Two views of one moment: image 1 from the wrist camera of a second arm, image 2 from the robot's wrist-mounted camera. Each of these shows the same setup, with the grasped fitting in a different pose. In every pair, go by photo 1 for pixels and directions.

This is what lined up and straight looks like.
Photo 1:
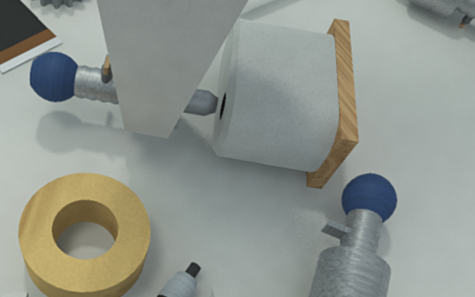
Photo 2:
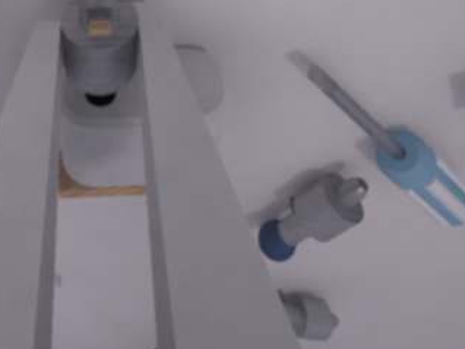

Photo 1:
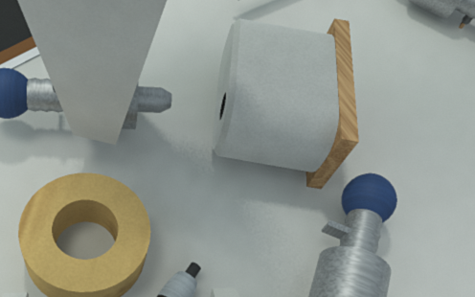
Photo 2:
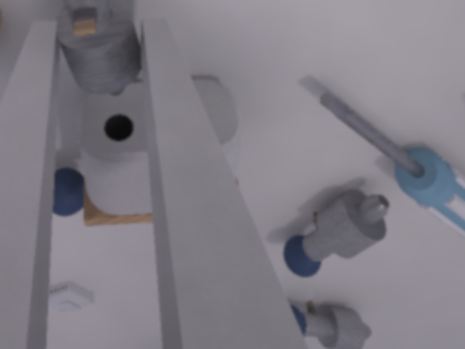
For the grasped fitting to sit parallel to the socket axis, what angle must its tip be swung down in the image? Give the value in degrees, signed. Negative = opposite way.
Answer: 7
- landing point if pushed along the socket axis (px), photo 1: (221, 109)
